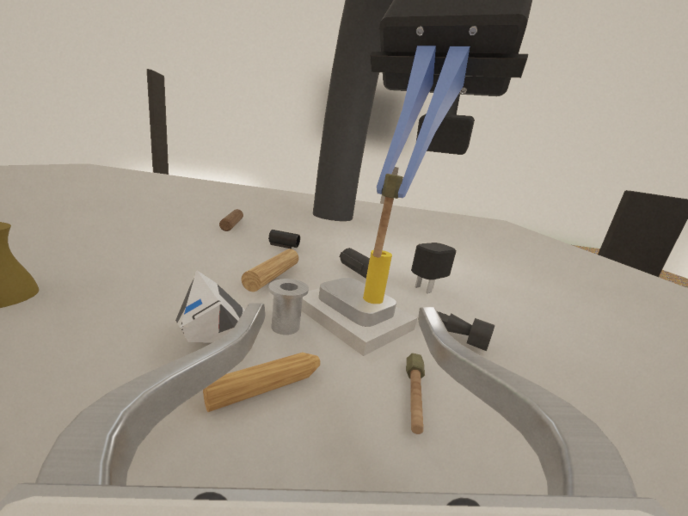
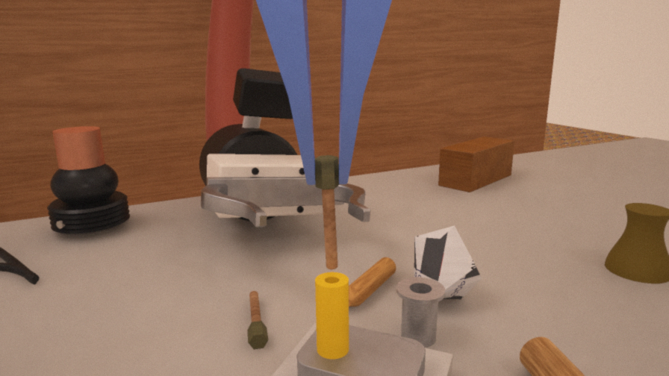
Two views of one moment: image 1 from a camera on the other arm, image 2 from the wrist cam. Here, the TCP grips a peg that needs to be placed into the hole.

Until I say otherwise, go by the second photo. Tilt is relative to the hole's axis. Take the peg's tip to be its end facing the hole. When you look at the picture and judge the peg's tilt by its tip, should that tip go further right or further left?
The tip should go further left.
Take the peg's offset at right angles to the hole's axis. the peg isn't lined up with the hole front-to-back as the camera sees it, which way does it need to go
forward, toward the camera
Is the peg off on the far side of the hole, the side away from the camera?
Yes
